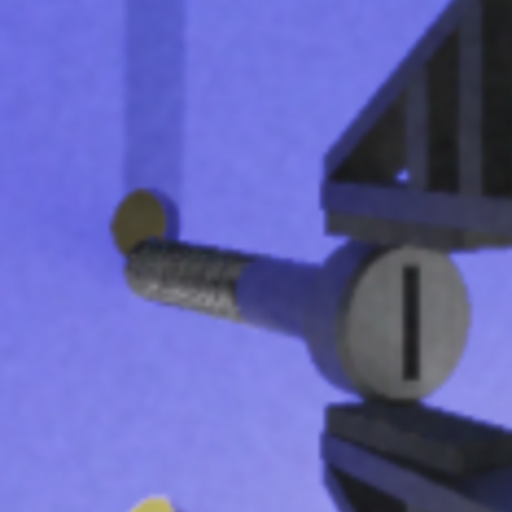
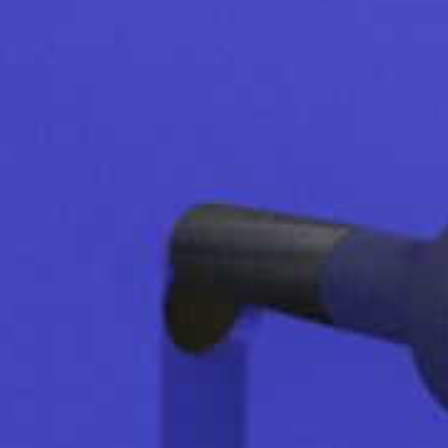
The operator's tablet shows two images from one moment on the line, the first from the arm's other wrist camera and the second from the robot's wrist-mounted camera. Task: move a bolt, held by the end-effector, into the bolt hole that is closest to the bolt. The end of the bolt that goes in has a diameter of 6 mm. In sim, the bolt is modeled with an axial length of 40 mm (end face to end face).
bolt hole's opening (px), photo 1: (146, 226)
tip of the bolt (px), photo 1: (151, 268)
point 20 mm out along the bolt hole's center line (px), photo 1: (256, 242)
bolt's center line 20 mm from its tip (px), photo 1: (262, 291)
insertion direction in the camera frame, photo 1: [-0.57, 0.00, 0.82]
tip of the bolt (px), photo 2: (207, 245)
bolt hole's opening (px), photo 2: (213, 305)
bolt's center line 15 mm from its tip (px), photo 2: (316, 269)
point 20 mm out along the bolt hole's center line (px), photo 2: (365, 347)
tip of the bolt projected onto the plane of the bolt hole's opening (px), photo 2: (206, 245)
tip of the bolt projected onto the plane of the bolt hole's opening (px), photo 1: (151, 268)
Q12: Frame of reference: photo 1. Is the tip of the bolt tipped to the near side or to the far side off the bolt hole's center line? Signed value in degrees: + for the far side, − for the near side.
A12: 0
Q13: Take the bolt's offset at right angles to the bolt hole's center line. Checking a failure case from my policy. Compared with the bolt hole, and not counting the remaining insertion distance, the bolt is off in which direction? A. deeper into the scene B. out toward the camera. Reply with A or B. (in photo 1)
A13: A
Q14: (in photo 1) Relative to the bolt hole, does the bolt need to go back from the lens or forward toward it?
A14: Forward toward the lens, 1 mm.
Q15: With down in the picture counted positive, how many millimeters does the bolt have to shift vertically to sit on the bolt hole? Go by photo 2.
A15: 4 mm
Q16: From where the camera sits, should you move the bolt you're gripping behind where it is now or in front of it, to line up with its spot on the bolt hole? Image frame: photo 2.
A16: Behind
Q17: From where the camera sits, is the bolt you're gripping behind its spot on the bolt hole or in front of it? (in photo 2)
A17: In front
